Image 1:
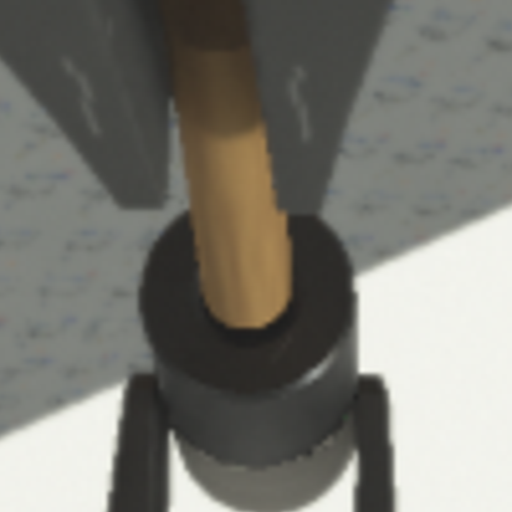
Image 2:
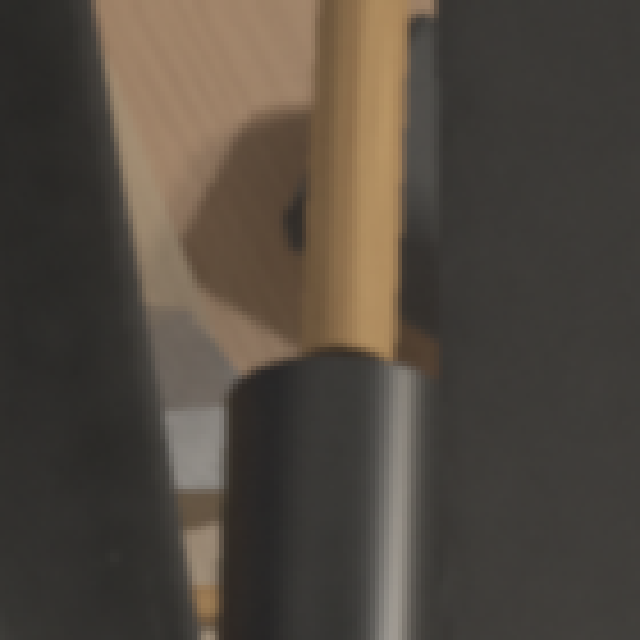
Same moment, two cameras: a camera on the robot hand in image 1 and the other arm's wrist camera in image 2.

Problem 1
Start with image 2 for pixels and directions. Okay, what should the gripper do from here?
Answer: It's lined up and straight, so guide it straight in.
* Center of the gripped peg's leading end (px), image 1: x=246, y=286
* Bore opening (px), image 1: x=247, y=293
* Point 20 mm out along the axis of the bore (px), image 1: x=233, y=194
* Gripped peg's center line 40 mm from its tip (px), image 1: x=223, y=54
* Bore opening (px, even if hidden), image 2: x=344, y=403
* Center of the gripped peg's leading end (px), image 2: x=346, y=367
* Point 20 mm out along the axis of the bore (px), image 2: x=356, y=61
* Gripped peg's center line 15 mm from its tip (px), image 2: x=358, y=110
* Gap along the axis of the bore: 0.0020 m
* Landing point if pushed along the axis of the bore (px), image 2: x=345, y=403
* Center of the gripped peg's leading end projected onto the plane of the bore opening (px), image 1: x=247, y=295
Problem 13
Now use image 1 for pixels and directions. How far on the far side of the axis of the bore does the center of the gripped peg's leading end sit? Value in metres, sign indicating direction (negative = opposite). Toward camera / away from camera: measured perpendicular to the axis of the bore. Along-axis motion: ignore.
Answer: -0.0001
